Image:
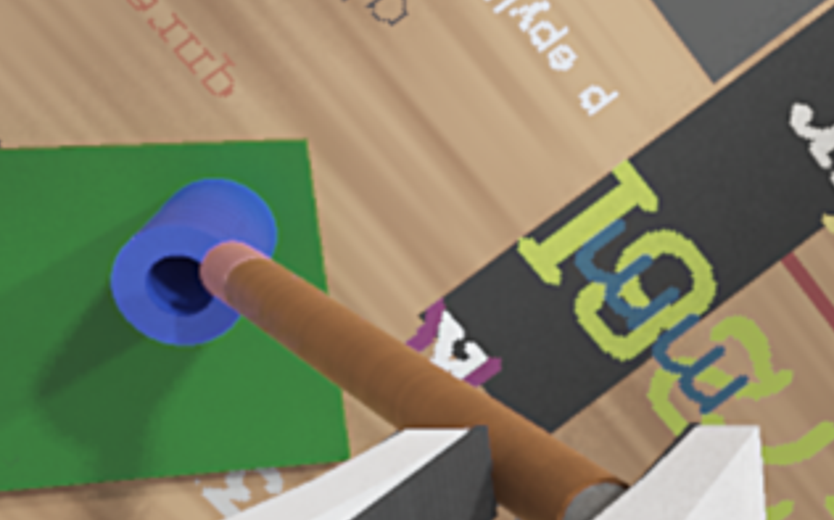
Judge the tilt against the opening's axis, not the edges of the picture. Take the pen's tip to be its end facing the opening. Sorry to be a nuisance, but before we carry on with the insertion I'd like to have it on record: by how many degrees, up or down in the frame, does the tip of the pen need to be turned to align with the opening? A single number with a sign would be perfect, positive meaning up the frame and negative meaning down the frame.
-1.7°
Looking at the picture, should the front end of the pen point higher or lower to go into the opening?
lower
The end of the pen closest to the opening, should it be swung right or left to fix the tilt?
It should be swung right.
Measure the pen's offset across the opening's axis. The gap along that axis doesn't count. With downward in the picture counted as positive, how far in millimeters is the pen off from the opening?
-3.0 mm
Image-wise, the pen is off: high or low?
High
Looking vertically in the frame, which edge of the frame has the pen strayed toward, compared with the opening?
The top edge
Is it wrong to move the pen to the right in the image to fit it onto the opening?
Yes
